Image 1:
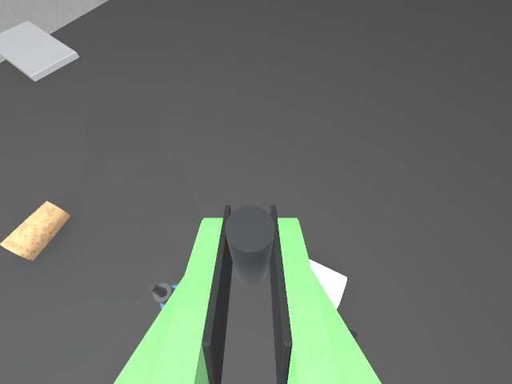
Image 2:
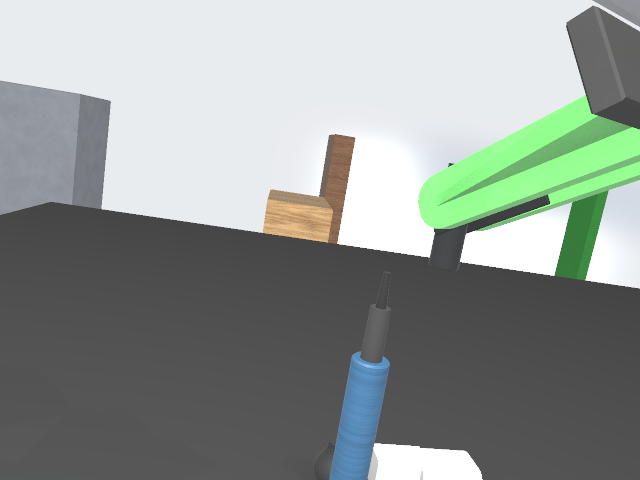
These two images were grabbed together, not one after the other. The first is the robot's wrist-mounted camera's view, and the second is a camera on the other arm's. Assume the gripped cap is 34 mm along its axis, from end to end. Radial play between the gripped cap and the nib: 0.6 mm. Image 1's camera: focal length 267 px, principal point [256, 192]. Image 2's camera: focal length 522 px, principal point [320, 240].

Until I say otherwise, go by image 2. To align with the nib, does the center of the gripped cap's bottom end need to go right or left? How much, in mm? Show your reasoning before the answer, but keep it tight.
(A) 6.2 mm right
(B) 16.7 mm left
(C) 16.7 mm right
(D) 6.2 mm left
Leading end at [443, 266], nib at [387, 272]
Gap along the axis ≈ 0.2 mm
Pushed straight on, it lands at [443, 267]
Its miss has a component of 53.3 px right
Scale that way ≈ 3.2 px/mm
Offset = 53.3 / 3.2 = 16.7 mm
=> B
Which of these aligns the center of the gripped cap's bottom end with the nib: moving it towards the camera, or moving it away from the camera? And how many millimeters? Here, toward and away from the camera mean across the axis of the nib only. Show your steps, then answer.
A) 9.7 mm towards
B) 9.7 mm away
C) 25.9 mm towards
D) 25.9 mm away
Image 2: leading end at [443, 266], nib at [387, 272]
Image 1: leading end at [251, 269], nib at [151, 286]
Let g be the gap along the axis, d the offset away from image 2's camera, and s the offset to the right in image 2
s ≈ 16.6 mm
In image 2 it looks 5.5 mm out along the axis: 0.98 g + 0.21 d - 0.01 s = 5.5
In image 1 it looks -17.8 mm across the axis (down is positive): -0.93 d + 0.38 s = -17.8
Solving: g = 0.2 mm, d = 25.9 mm
=> C
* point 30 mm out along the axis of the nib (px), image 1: [102, 259]
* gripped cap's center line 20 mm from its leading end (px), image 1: [250, 249]
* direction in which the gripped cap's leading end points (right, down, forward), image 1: [-0.01, 0.50, 0.87]
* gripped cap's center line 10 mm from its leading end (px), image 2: [449, 238]
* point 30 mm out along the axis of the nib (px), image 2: [406, 171]
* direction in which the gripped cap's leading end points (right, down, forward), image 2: [-0.16, 0.97, 0.17]
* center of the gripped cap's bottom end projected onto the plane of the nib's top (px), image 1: [251, 269]
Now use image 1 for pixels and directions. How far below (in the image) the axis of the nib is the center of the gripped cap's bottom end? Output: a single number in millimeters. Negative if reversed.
-5.1
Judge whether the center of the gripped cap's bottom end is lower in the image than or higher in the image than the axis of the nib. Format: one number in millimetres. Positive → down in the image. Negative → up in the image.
-5.1
